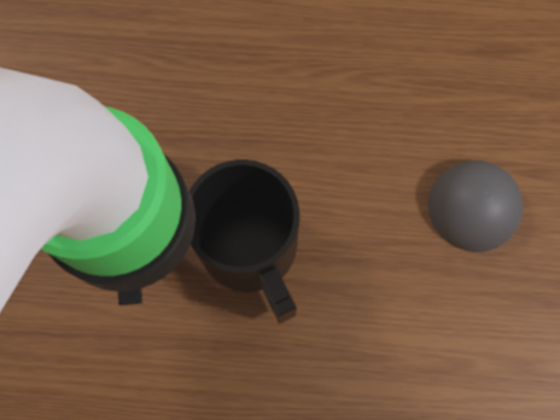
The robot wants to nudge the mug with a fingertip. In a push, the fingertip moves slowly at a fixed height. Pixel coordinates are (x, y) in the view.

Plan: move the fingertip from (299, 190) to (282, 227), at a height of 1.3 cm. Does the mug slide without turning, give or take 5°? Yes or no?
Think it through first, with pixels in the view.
In the view, it goes mostly down.
The center of mass is at (249, 240). Projected to the push's height, it's at (251, 247).
The push's line passes right of the center of mass.
Pushing down, right of the center of mass, turns it clockwise.
Answer: No
